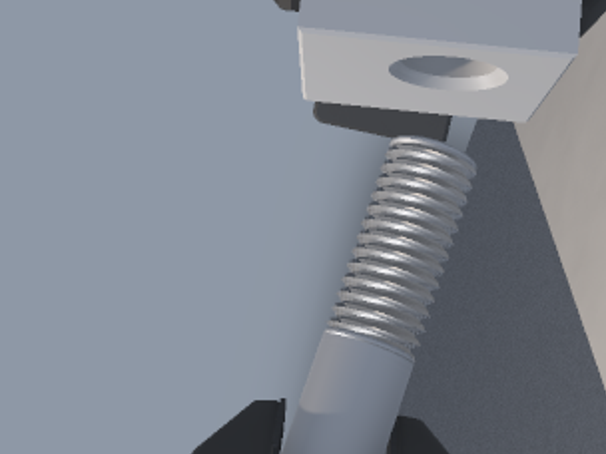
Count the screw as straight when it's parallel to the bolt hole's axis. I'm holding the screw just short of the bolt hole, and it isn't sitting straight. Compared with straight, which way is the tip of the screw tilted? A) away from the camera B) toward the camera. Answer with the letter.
A

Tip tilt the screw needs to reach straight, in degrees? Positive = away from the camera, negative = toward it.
-5°

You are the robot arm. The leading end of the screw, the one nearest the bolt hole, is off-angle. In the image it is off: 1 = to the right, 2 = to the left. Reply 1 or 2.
1

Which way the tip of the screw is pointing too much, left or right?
It points too much to the right.

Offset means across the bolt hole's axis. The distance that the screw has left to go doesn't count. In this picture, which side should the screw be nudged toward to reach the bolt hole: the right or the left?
It should be nudged toward the right.

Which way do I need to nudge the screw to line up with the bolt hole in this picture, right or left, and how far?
Right, 1.1 mm

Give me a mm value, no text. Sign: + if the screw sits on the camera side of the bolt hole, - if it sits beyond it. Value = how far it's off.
7.8

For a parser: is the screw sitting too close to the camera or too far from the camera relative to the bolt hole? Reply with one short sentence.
It is too close to the camera.

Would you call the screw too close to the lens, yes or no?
Yes
